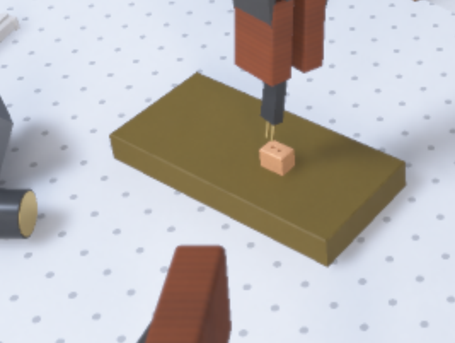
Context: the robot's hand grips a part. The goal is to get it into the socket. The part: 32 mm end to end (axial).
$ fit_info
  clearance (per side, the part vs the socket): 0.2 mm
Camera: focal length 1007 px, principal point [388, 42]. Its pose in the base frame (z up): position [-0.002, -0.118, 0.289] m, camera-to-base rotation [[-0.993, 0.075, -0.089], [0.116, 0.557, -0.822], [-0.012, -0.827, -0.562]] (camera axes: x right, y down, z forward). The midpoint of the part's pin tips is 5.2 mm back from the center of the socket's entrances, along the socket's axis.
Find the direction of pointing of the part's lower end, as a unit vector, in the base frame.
[0.17, 0.10, -0.98]

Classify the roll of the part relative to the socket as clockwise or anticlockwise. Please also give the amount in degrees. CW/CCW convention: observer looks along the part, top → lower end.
Hard to tell from this view: probably between 31 deg clockwise and 21 deg anticlockwise. I'd look again from closer, or from another side.

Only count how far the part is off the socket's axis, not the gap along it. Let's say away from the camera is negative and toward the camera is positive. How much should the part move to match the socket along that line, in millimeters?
-1.5 mm

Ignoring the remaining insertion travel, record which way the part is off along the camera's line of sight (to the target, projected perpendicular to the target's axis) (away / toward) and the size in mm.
Toward, 1.5 mm

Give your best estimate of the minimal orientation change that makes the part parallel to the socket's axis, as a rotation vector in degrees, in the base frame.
[-6, 10, 0]

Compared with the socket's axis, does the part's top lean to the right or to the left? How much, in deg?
Right, 10 deg

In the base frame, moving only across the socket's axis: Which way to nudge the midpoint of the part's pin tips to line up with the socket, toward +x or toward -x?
-x

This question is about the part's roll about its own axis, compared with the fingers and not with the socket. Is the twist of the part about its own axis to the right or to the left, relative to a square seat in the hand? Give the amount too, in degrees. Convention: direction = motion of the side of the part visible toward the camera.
Can't tell exactly from this view: somewhere between 32 deg left and 19 deg right. I'd look again from closer, or from another side.

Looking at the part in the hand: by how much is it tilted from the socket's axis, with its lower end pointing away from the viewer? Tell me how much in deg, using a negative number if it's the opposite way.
-5

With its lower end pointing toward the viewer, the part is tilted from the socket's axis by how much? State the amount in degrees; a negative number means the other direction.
5
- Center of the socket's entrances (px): [276, 148]
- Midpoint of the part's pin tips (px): [269, 138]
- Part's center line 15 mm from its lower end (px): [274, 94]
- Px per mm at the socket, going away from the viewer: 2.2
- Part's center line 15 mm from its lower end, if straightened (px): [265, 97]
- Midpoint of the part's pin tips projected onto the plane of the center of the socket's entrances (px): [270, 152]
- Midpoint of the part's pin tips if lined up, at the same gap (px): [275, 134]
